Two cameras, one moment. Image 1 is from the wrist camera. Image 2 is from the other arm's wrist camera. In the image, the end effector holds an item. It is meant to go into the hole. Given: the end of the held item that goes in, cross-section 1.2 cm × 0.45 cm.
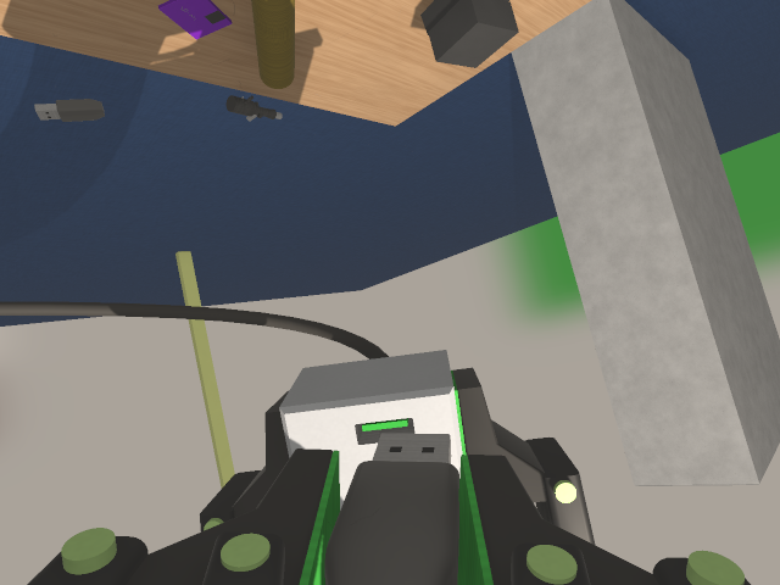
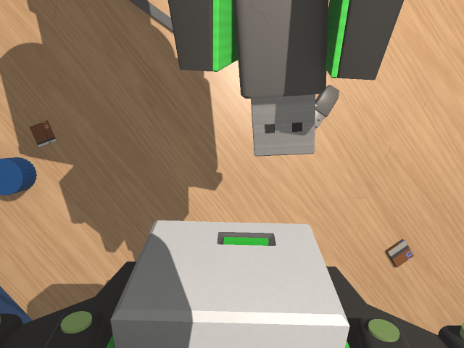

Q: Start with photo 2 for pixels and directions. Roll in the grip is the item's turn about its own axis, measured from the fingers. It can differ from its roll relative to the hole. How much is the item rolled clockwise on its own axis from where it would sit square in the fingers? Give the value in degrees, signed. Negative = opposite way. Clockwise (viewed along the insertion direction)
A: -5
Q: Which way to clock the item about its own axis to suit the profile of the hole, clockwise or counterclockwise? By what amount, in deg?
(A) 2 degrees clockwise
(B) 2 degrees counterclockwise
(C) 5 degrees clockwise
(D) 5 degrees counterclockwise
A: D
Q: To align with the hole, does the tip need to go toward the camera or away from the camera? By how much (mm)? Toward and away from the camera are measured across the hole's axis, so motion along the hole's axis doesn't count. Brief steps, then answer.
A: Photo 2: tip at x=283, y=151, hole at x=246, y=238
Photo 1: tip at x=416, y=444, hole at x=385, y=431
Let g be the gap along the axis, d the offset away from photo 2's camera, and s the offset to the right in photo 2
s ≈ 6.5 mm
In photo 2 it looks 18.0 mm out along the axis: 0.83 g + 0.56 d - 0.03 s = 18.0
In photo 1 it looks 1.6 mm out along the axis: 0.44 g - 0.89 d - 0.13 s = 1.6
Solving: g = 17.8 mm, d = 6.1 mm
So: Toward, 6.1 mm
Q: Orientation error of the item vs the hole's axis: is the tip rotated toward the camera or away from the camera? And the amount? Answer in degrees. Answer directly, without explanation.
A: Away, 2 degrees
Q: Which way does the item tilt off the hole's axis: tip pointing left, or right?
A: Right
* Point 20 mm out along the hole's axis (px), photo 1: x=378, y=484
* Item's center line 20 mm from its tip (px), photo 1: x=401, y=517
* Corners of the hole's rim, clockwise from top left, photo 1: x=354, y=424, x=412, y=417, x=415, y=438, x=358, y=445
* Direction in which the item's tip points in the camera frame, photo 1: [0.15, -0.23, 0.96]
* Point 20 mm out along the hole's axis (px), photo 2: x=250, y=149
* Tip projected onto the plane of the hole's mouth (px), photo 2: x=277, y=225
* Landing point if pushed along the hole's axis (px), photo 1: x=415, y=403
